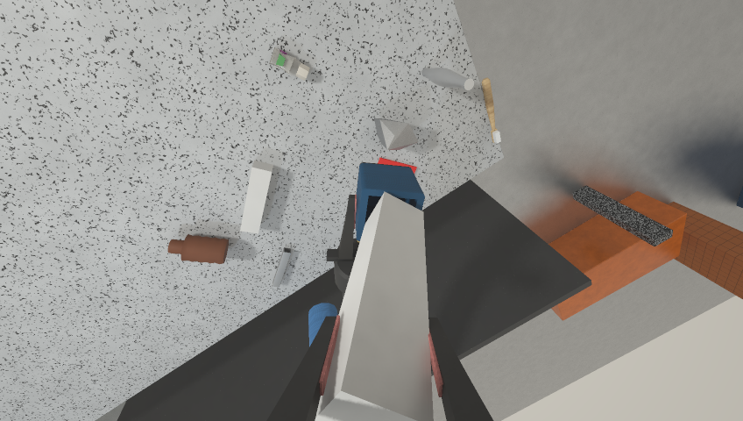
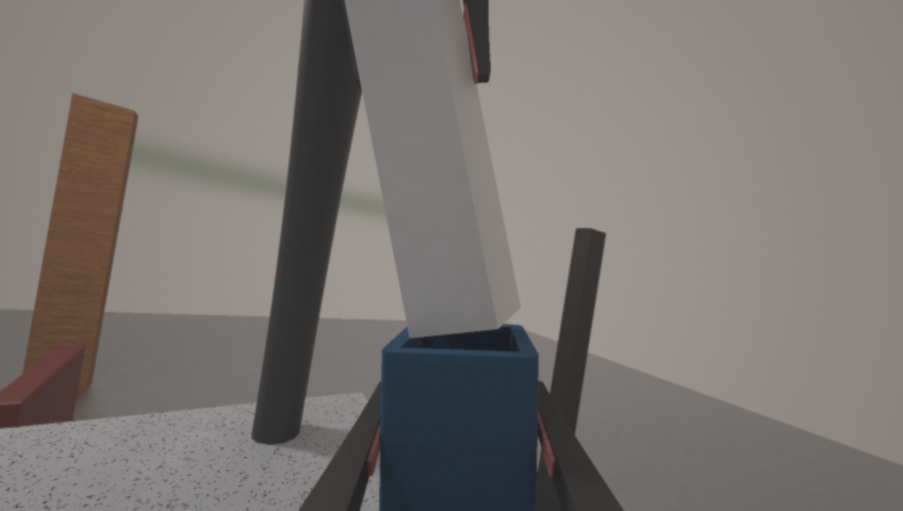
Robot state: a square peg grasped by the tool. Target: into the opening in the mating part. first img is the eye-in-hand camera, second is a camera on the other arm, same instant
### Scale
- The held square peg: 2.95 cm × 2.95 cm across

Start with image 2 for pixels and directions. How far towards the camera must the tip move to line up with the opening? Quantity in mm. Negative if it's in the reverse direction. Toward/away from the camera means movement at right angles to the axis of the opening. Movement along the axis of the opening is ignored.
3

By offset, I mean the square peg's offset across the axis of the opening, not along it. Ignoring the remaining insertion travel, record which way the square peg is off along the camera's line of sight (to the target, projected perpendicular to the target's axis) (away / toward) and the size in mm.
Away, 3 mm

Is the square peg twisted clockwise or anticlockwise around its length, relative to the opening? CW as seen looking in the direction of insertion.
clockwise

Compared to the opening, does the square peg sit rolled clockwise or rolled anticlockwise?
clockwise

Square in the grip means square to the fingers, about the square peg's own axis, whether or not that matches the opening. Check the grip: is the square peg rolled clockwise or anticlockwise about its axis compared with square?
clockwise

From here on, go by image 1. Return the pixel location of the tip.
(393, 218)

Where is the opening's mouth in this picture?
(389, 218)

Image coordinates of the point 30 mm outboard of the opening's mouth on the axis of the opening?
(395, 245)

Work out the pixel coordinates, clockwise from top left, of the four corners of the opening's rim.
(368, 195), (417, 199), (408, 238), (363, 236)

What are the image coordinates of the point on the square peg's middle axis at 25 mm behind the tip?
(390, 239)

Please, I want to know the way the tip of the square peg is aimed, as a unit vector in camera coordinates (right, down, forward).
[0.11, -0.50, 0.86]

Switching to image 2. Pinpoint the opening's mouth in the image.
(463, 335)

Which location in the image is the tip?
(469, 321)

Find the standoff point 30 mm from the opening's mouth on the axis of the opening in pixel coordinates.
(464, 245)

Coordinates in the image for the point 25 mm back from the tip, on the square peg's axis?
(455, 249)

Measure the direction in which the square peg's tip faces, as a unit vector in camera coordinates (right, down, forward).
[0.19, 0.98, -0.02]

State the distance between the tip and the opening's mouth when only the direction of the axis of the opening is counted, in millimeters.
4

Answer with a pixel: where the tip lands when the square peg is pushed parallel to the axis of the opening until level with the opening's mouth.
(469, 333)

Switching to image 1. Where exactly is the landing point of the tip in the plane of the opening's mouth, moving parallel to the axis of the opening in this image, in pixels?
(392, 214)

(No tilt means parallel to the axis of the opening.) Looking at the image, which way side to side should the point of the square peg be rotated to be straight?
Left

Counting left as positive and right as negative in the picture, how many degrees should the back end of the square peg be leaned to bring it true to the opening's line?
-11°
